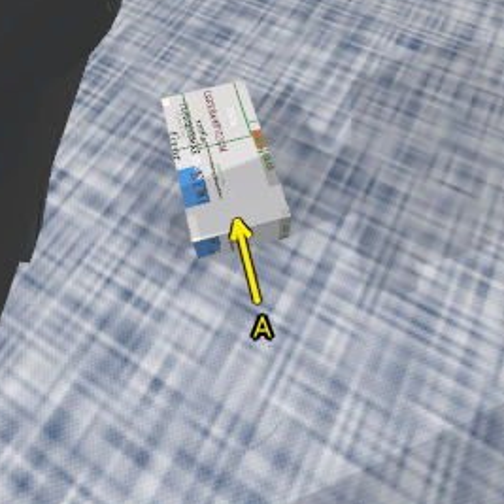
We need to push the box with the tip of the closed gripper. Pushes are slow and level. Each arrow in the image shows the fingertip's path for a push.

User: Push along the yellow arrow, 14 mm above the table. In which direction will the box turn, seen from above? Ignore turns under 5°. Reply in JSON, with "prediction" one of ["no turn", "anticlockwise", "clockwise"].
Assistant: {"prediction": "no turn"}
